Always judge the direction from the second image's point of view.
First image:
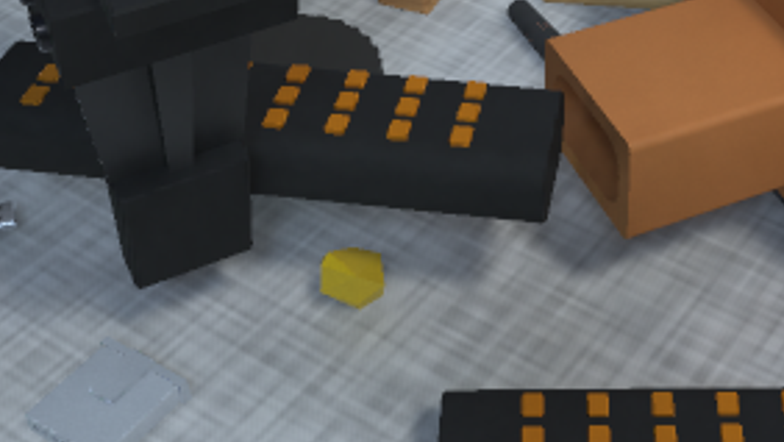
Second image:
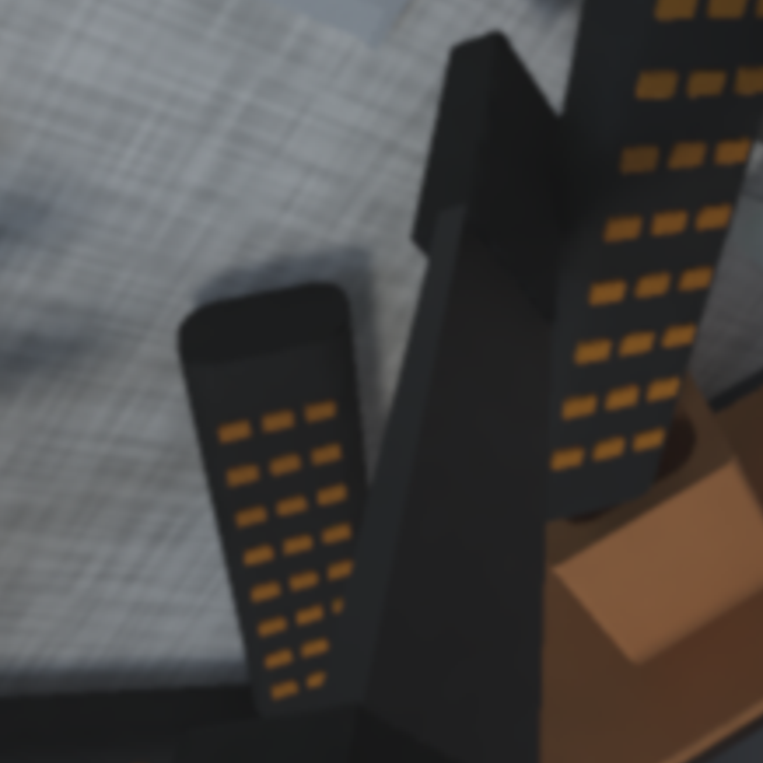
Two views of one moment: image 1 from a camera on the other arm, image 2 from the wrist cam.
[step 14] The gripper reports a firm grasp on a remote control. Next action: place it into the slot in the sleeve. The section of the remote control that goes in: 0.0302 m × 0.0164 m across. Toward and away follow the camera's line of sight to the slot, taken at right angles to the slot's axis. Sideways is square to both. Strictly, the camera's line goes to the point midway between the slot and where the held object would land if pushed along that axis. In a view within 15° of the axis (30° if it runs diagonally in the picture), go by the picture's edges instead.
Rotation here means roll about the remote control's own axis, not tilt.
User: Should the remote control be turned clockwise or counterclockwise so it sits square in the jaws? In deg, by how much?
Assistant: Clockwise, 29 degrees
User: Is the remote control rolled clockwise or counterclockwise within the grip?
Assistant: Counterclockwise
